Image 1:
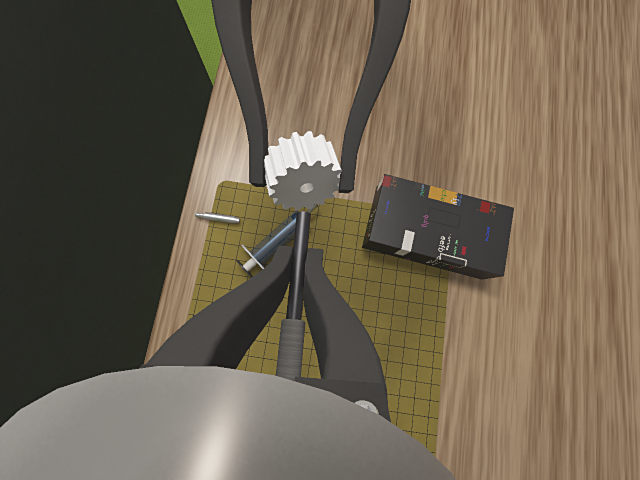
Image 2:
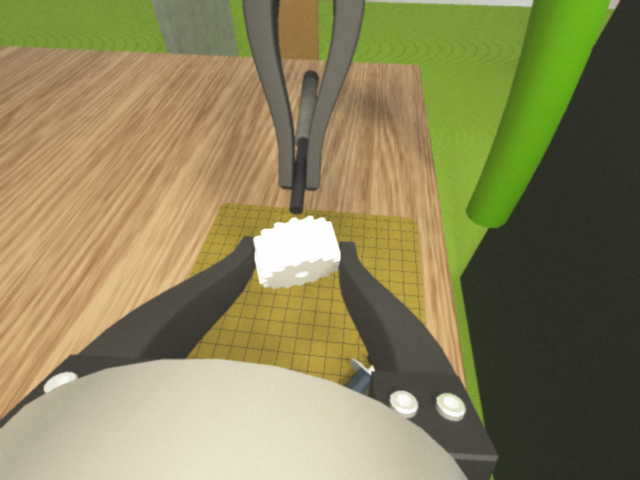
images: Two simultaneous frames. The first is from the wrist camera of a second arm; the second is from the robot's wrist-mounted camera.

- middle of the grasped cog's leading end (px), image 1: [307, 187]
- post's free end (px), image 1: [303, 214]
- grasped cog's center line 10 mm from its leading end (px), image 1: [302, 171]
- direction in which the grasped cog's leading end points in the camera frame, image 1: [0.24, 0.85, -0.47]
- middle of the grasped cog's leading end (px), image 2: [292, 236]
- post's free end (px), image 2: [296, 210]
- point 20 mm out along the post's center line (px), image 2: [291, 247]
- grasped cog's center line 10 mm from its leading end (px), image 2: [298, 257]
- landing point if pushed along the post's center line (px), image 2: [295, 212]
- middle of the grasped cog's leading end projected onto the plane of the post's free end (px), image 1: [304, 215]
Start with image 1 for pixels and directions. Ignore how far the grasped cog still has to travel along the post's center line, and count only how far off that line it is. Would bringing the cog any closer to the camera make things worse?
No
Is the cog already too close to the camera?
No
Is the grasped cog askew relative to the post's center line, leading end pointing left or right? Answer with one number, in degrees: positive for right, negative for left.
17
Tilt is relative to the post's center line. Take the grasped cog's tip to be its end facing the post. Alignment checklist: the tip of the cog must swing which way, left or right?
left
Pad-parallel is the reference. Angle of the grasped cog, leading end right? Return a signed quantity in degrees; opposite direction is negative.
18
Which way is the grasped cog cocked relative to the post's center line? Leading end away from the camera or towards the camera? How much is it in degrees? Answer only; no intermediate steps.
14 deg towards
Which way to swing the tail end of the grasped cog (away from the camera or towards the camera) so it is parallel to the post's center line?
towards
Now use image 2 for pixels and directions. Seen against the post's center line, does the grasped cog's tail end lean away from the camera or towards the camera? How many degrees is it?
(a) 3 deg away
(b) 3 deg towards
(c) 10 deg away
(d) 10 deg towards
c
